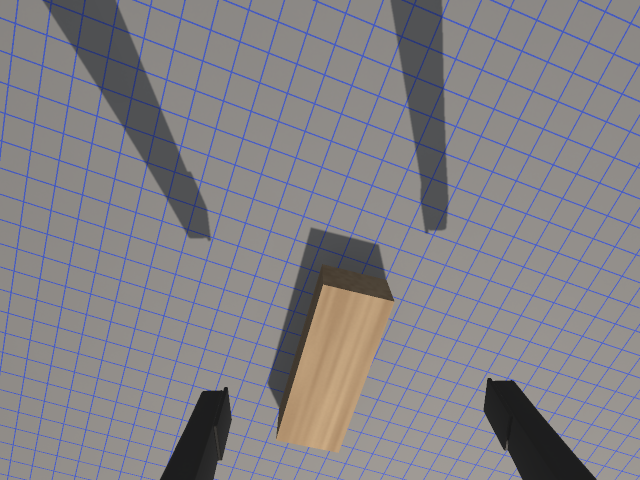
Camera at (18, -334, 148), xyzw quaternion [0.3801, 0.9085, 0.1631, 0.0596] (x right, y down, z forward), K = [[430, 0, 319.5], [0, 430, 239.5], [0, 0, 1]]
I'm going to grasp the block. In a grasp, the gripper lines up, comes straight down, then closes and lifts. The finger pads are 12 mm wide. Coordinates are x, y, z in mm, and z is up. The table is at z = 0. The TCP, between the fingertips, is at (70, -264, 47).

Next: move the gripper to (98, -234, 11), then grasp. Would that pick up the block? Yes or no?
Yes
